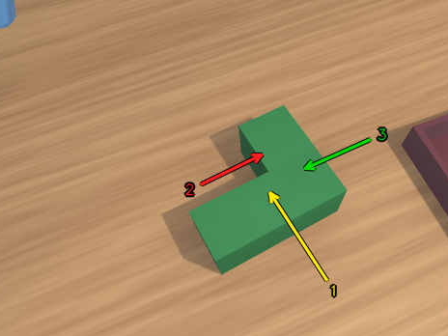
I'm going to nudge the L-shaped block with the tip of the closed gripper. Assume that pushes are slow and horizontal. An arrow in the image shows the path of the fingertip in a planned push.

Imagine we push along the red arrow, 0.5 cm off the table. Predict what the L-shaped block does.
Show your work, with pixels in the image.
The push goes from (201, 184) to (261, 155).
In the image, it goes mostly right.
The center of mass is at (271, 191). Projected to the push's height, it's at (270, 198).
The push's line passes above the center of mass.
Pushing right, above the center of mass, turns it clockwise.
Answer: It slides, and turns clockwise by about 30° (seen from above).
